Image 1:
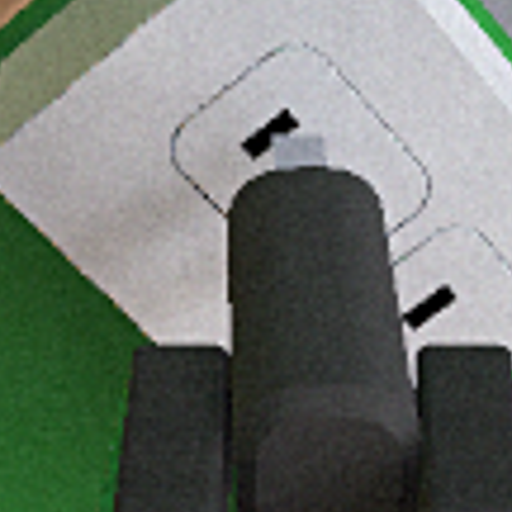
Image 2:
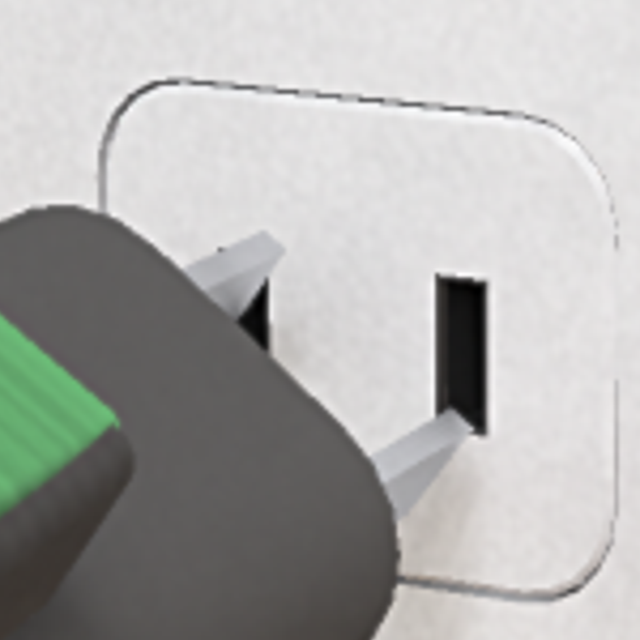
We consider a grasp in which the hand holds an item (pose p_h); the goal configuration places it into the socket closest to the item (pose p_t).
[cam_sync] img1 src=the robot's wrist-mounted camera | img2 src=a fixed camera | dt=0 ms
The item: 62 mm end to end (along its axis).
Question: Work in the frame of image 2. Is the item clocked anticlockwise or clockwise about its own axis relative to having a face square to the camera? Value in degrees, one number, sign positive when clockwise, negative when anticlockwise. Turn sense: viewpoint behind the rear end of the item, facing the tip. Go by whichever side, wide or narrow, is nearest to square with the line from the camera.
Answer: -21

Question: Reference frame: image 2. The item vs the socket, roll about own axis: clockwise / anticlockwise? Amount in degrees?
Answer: clockwise, 39°

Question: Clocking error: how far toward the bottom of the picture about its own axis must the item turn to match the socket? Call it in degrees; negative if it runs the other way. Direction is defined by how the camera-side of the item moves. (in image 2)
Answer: -39

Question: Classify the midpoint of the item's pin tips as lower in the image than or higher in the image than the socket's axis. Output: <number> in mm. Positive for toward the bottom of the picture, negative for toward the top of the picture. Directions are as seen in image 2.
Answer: +1.2

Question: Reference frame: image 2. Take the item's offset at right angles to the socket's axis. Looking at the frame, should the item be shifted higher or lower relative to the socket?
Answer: Higher

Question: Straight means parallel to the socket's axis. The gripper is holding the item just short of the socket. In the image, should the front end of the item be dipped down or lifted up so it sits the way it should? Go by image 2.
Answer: down

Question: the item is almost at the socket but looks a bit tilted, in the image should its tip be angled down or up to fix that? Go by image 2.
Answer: its tip should be angled down.

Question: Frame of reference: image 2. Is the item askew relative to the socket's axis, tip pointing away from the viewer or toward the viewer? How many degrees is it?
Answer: away, 2°

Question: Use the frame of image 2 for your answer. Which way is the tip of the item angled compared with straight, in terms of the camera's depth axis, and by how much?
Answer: Away from the camera, 2°
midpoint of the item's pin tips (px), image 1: [298, 182]
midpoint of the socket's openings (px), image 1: [301, 169]
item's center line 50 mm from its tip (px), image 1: [321, 428]
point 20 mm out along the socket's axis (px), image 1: [312, 239]
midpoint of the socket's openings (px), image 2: [351, 341]
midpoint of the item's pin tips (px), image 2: [340, 371]
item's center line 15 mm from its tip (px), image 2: [185, 456]
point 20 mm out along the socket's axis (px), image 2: [119, 419]
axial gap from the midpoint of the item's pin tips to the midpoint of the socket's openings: 1.9 mm
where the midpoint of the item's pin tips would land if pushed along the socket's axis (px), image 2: [360, 364]
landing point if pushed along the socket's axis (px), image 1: [297, 176]

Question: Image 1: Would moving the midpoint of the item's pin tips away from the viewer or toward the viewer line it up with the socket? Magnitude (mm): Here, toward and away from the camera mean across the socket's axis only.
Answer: toward, 1.0 mm
